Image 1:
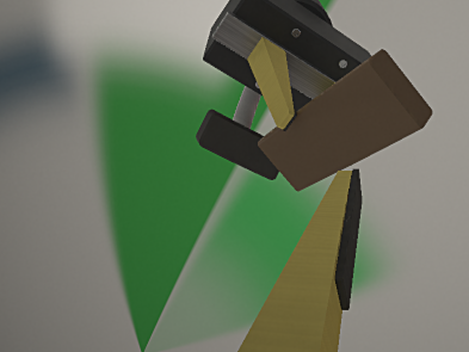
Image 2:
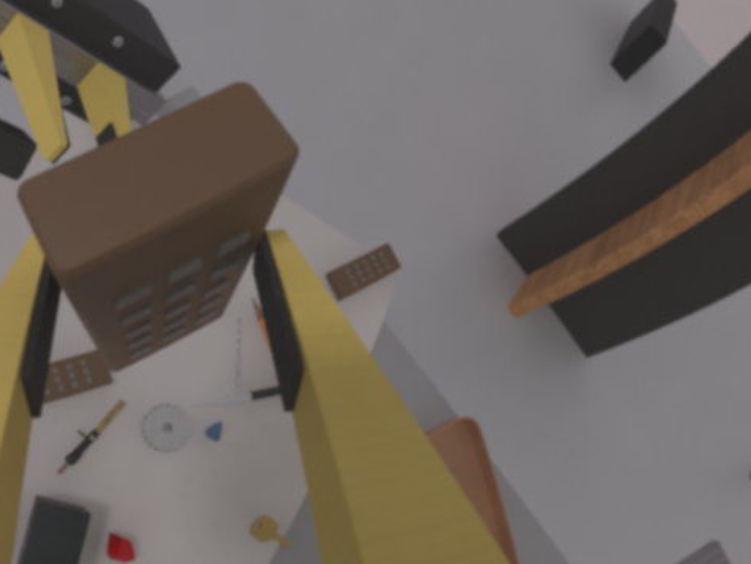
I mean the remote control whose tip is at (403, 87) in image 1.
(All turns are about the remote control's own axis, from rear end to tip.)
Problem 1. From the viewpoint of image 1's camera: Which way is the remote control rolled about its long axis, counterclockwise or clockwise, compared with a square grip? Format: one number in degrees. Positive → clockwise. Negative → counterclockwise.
27.4
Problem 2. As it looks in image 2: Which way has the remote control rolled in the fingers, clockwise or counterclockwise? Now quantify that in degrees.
counterclockwise, 27.4 degrees
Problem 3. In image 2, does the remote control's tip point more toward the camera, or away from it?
away
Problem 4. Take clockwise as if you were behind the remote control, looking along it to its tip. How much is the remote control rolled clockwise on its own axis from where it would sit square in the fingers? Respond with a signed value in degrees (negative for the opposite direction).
-27.4
